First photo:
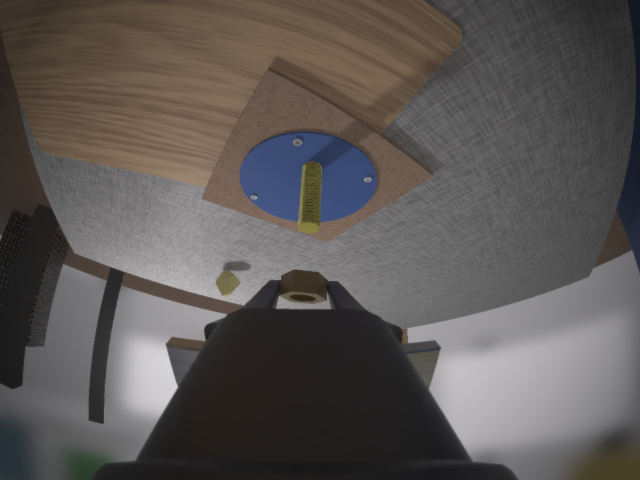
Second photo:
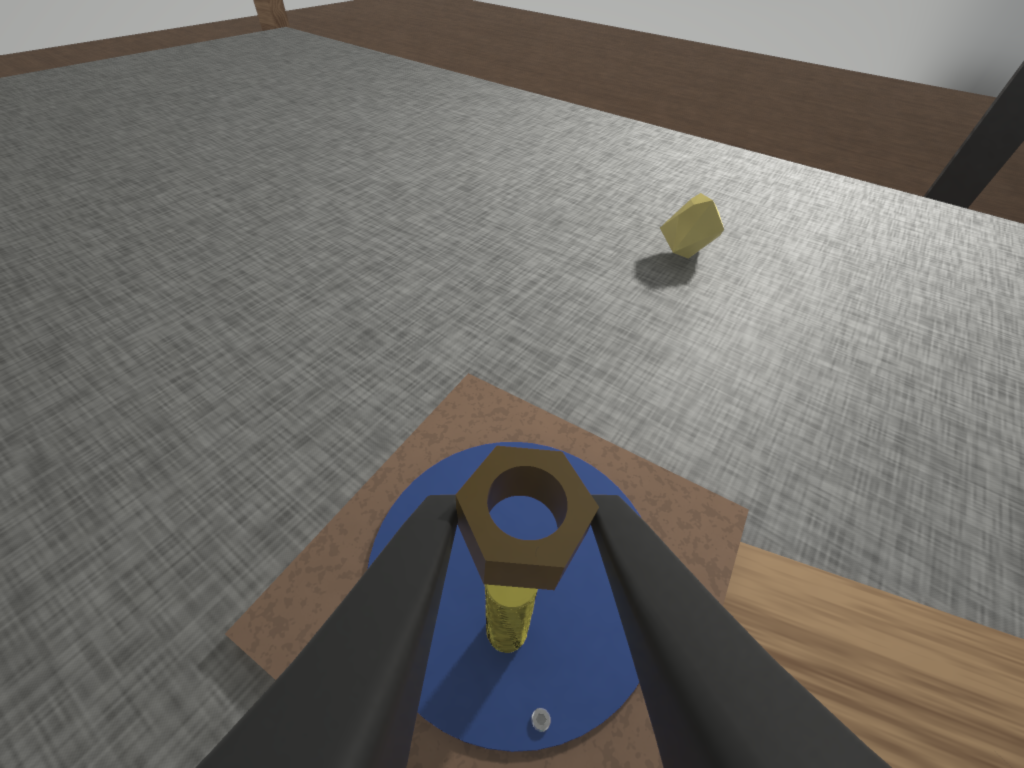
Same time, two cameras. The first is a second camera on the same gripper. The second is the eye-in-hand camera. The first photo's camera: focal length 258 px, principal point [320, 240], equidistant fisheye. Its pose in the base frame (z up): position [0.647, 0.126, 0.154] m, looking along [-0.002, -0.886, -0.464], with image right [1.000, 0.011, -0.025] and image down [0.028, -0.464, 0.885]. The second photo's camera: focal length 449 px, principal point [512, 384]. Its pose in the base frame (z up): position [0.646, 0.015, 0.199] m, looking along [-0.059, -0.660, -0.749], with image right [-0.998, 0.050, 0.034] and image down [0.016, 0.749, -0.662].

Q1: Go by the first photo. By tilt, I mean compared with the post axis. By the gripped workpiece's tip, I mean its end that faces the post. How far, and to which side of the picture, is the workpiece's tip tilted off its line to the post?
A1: 2° to the right

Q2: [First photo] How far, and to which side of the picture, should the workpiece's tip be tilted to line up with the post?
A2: 2° to the left

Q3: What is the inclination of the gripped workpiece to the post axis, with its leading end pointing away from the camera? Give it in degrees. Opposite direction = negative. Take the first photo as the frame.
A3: 0
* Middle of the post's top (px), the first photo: [308, 228]
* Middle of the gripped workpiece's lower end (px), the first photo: [304, 277]
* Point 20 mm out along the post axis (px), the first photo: [307, 254]
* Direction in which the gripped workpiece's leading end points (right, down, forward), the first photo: [0.06, -0.88, 0.46]
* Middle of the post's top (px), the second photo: [511, 580]
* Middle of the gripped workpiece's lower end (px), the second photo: [521, 528]
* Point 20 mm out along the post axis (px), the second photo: [514, 553]
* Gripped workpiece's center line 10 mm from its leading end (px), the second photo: [525, 508]
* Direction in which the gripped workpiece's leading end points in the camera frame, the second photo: [-0.07, 0.66, 0.74]
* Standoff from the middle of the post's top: 3.59 cm
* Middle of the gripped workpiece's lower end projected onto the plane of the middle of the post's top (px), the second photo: [515, 581]
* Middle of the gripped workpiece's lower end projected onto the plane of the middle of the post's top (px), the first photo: [307, 227]
